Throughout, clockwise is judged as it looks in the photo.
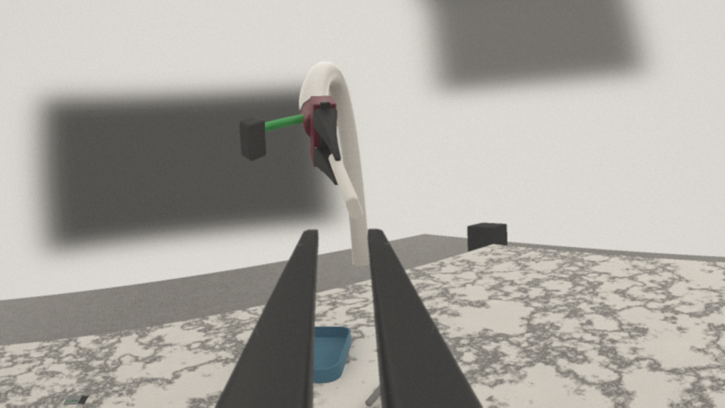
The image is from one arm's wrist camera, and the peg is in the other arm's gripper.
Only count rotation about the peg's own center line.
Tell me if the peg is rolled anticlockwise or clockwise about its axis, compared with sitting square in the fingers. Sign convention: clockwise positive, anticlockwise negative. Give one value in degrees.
-17.9
